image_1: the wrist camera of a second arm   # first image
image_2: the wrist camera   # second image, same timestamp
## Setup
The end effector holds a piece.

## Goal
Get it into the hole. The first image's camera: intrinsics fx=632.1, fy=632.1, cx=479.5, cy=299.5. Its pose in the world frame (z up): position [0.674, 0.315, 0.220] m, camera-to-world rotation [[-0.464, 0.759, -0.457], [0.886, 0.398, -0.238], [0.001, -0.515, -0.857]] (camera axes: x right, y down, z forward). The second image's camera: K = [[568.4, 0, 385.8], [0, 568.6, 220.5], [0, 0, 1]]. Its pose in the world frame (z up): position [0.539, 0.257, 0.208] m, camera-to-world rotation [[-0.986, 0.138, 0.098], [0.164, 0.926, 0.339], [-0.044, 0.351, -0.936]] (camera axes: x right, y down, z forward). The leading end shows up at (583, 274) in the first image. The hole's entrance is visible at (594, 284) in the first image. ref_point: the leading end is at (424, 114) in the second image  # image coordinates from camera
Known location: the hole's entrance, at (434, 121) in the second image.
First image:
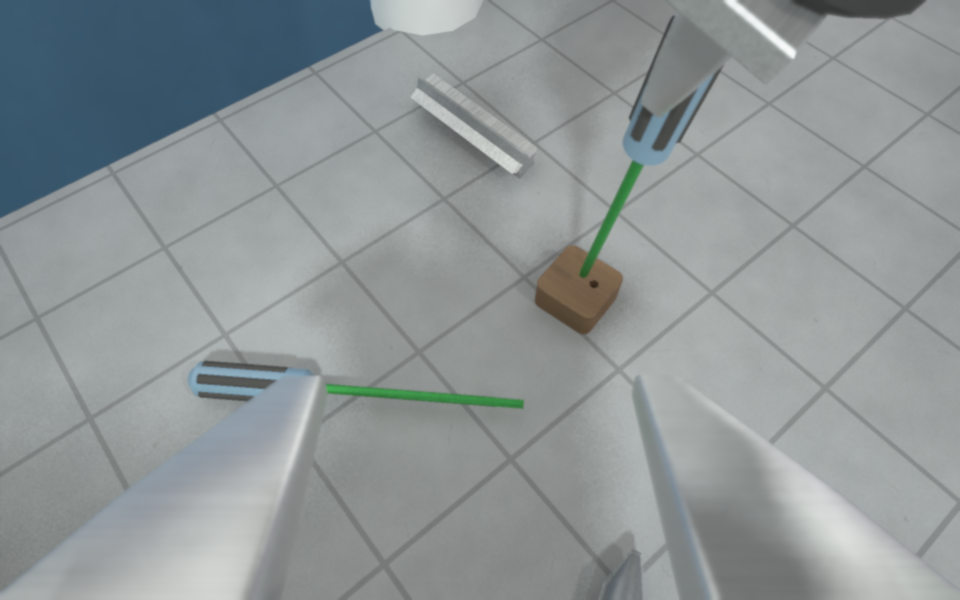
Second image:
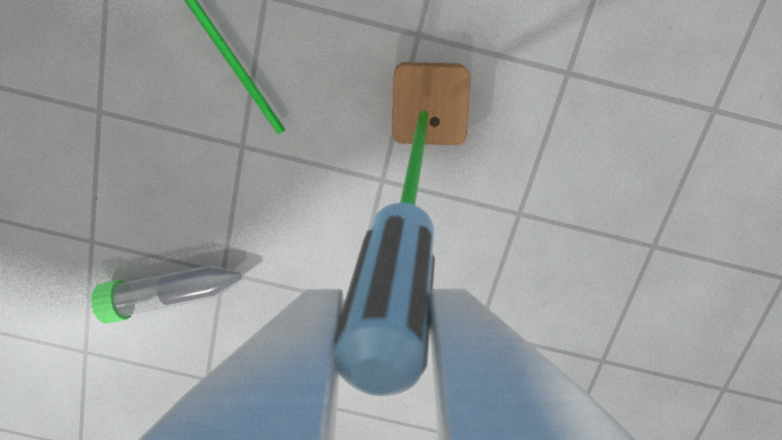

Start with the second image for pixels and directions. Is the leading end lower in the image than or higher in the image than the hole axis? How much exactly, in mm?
4 mm higher

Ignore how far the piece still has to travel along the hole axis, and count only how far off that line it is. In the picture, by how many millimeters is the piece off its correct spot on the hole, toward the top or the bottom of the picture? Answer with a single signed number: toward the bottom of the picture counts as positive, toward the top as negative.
-4 mm

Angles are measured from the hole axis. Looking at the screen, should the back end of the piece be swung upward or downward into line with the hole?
upward

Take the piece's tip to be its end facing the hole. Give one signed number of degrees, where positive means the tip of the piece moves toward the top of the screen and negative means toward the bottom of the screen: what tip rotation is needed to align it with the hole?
-7
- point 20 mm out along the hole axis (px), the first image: (602, 254)
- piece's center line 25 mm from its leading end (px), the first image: (598, 242)
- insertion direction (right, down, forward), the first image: [0.00, 0.52, 0.86]
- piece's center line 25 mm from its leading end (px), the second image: (419, 141)
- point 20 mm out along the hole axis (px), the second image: (436, 134)
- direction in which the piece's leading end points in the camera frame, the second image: [0.11, -0.47, 0.88]
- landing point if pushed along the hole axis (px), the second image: (423, 110)
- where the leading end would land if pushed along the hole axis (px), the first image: (580, 285)

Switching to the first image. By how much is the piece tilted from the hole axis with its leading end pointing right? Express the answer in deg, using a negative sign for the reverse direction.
-6
